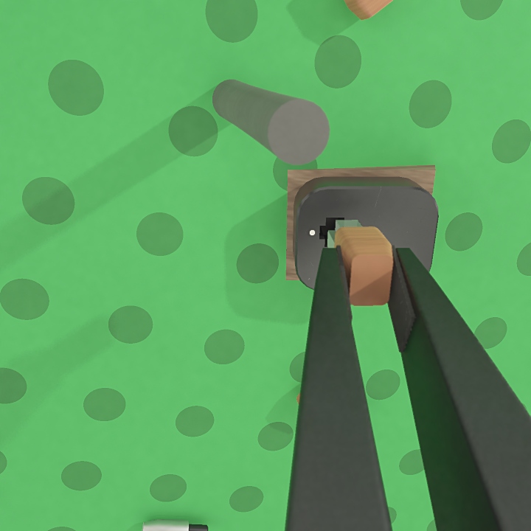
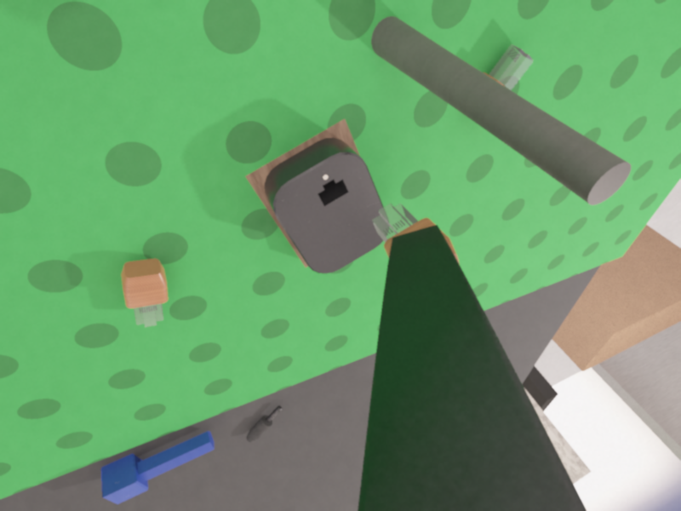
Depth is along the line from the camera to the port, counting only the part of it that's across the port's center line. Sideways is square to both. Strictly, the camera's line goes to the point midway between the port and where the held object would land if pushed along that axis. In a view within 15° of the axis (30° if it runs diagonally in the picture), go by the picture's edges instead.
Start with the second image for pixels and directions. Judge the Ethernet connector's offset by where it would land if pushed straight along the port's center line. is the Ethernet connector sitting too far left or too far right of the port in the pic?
too far right
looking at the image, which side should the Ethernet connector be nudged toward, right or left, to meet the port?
left
